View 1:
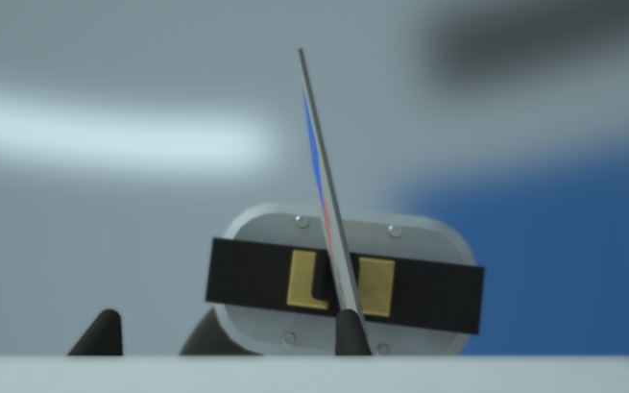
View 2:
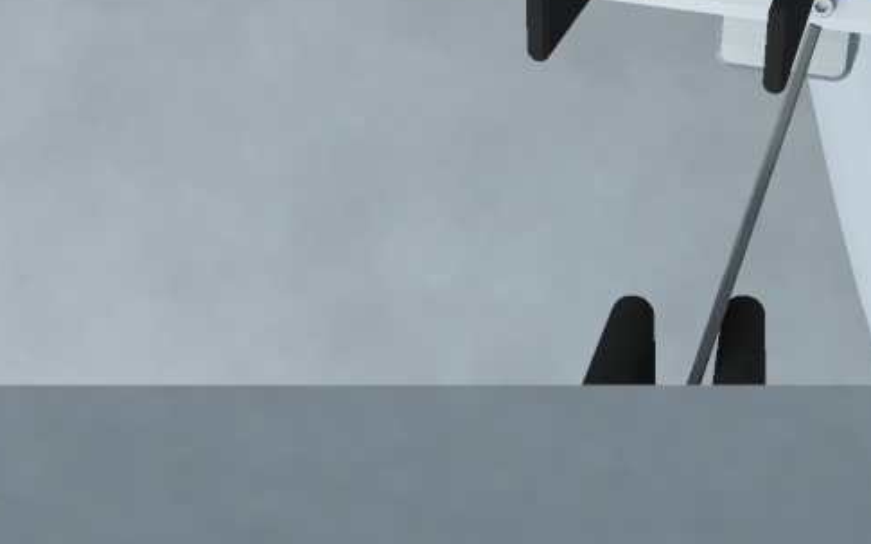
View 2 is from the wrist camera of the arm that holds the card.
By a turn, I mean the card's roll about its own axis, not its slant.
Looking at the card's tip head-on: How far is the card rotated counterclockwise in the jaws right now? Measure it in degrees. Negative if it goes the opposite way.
18.8
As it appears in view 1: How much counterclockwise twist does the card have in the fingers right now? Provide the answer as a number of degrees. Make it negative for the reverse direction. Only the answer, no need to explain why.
18.8
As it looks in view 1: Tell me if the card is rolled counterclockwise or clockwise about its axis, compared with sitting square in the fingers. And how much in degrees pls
18.8° counterclockwise
